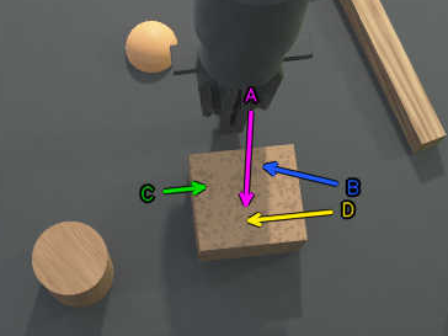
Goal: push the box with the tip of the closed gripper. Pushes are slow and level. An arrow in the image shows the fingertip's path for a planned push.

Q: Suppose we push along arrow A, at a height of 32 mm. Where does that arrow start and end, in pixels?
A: From (251, 112) to (245, 204)

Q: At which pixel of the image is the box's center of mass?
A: (245, 203)

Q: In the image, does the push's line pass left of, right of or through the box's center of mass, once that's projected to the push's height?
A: Through it

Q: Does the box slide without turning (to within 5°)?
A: Yes.
